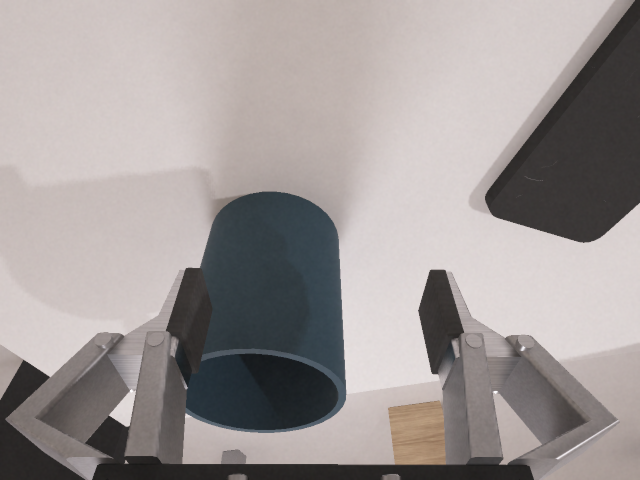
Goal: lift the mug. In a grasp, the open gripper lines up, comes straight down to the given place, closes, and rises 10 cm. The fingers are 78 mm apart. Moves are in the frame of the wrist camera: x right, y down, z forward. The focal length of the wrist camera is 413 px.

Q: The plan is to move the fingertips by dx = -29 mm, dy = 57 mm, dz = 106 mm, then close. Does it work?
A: Yes

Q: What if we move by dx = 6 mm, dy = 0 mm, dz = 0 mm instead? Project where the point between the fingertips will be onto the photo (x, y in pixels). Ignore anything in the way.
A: (333, 290)

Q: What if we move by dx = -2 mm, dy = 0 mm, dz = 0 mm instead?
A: (310, 290)

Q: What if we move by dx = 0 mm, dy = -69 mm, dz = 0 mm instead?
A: (315, 98)

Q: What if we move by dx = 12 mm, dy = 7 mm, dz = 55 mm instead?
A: (340, 290)
